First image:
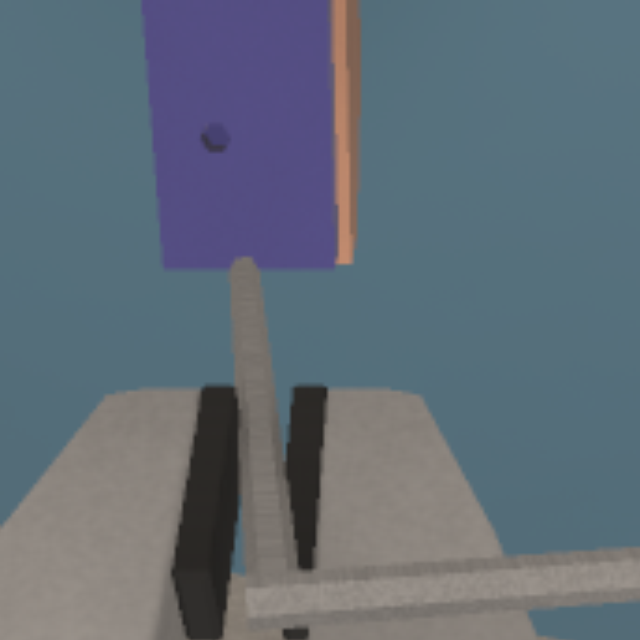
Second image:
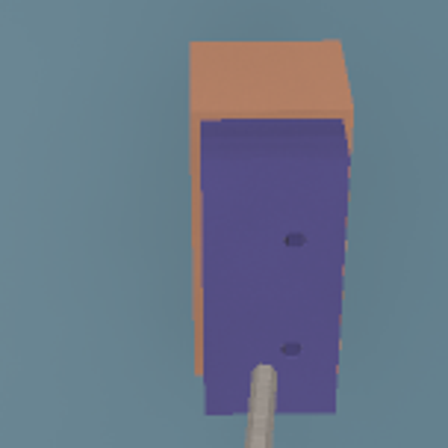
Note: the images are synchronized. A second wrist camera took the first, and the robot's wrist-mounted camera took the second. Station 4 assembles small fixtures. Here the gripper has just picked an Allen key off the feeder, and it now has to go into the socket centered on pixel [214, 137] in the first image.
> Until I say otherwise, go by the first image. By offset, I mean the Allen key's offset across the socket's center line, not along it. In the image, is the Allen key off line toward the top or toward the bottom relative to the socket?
Toward the bottom

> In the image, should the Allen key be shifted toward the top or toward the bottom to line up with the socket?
Toward the top

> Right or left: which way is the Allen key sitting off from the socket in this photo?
right

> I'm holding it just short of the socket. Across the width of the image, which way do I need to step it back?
To the left.

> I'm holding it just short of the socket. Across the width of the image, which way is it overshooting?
To the right.

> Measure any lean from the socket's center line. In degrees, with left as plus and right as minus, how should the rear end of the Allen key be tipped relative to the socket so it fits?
+8.6°
